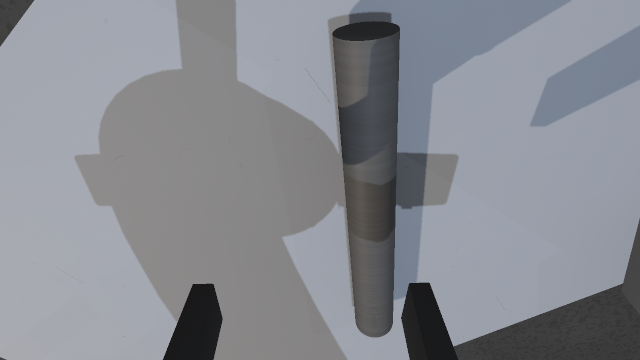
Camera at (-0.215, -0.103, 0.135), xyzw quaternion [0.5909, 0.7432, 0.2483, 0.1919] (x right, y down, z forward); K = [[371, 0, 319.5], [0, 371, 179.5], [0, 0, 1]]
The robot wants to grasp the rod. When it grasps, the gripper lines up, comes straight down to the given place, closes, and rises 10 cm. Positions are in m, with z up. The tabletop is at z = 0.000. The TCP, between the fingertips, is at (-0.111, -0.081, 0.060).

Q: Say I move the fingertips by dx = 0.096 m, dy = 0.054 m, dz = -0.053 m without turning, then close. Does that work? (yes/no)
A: no

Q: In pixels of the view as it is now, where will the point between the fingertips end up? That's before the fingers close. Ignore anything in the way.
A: (364, 332)
